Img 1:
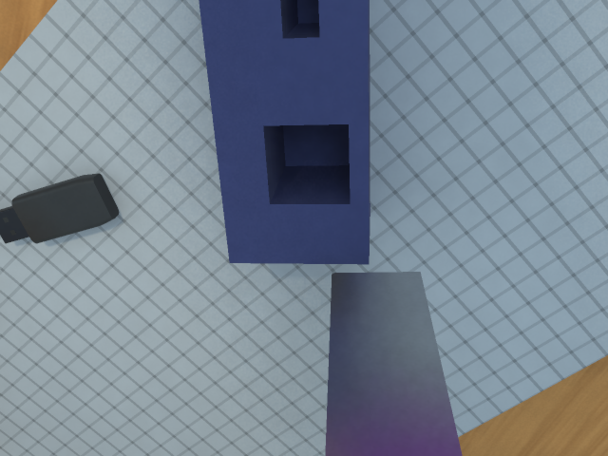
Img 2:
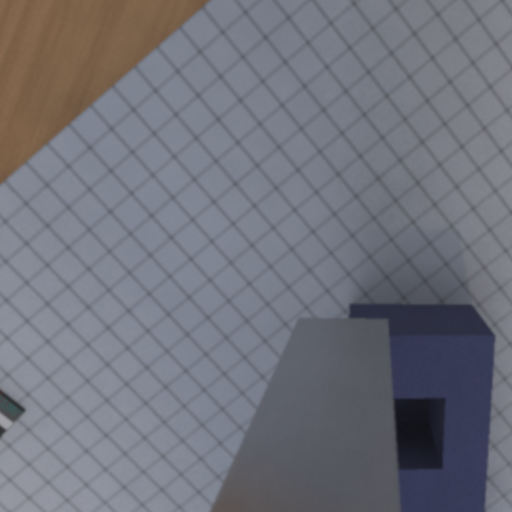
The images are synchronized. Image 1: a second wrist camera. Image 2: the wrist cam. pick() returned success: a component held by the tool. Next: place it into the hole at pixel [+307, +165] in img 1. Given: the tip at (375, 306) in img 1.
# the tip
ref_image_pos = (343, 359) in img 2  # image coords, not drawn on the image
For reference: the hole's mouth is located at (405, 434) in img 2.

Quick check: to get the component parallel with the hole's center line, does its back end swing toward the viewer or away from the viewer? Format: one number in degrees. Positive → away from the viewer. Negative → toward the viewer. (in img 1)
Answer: -1
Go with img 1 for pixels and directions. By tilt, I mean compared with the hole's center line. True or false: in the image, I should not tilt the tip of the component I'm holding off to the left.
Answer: True
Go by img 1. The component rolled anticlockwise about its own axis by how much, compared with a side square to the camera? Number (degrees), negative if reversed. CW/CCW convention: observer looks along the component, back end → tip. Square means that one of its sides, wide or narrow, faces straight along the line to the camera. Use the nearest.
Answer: -4
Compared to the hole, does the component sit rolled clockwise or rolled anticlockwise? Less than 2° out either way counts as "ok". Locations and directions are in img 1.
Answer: ok
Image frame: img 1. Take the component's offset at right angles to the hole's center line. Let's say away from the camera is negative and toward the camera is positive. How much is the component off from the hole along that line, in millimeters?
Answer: -28 mm
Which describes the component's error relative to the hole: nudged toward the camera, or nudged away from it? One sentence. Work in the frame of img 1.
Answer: It's nudged away from the camera.
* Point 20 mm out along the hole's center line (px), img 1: (299, 193)
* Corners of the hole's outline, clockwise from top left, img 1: (263, 125), (348, 124), (350, 204), (269, 204)
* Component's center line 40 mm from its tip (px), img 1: (385, 419)
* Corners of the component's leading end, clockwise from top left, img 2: (304, 321), (383, 322), (381, 396), (304, 395)
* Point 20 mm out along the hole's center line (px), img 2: (412, 467)
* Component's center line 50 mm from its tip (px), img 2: (329, 448)
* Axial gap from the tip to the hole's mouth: 22 mm
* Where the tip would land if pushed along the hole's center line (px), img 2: (343, 333)
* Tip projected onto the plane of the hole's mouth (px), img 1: (375, 266)
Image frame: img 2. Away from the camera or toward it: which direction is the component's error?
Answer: Toward the camera.
